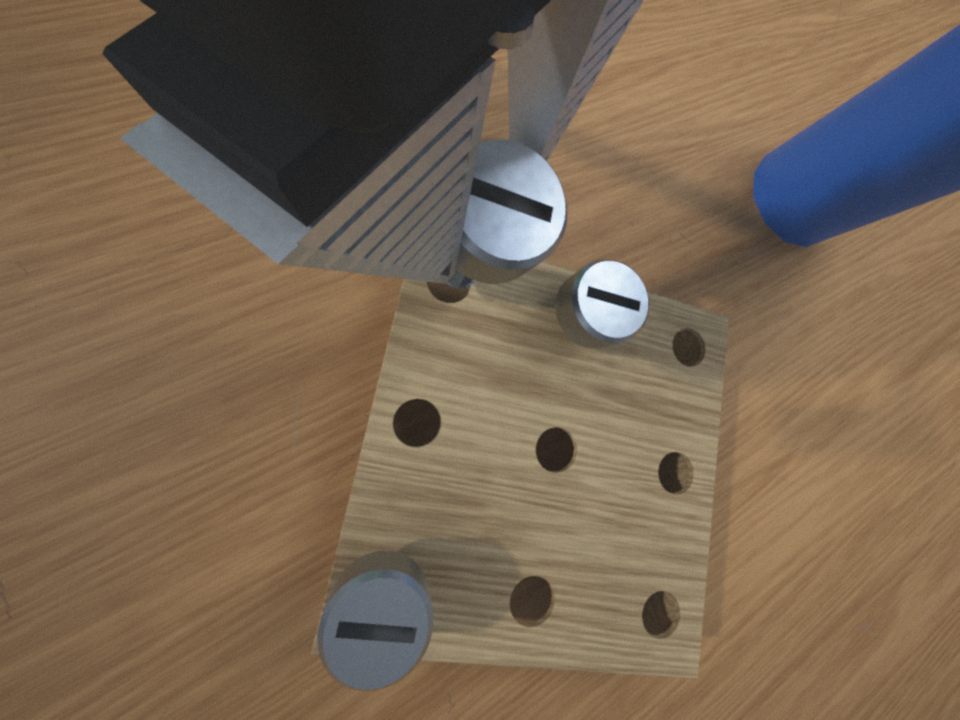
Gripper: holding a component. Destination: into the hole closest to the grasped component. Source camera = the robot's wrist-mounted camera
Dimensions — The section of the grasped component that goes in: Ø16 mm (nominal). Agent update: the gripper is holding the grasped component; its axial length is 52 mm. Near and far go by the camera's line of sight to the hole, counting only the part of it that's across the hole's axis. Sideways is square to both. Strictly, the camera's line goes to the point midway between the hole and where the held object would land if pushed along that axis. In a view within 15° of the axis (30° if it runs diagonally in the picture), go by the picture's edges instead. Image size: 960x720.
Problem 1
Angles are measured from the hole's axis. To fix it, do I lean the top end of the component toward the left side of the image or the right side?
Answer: Left side

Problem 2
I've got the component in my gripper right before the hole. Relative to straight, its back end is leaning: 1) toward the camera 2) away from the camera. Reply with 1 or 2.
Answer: 1

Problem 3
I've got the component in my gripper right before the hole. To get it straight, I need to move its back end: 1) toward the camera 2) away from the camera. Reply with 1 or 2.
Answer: 2

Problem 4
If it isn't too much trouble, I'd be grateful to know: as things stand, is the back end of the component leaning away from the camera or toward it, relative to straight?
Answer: Toward

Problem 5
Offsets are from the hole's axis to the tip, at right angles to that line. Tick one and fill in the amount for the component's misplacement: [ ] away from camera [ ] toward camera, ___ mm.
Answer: Away from camera, 2 mm

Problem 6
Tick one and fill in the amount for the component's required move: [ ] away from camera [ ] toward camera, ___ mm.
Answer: Toward camera, 2 mm

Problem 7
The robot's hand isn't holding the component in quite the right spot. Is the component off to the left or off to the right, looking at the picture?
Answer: It's off to the right.
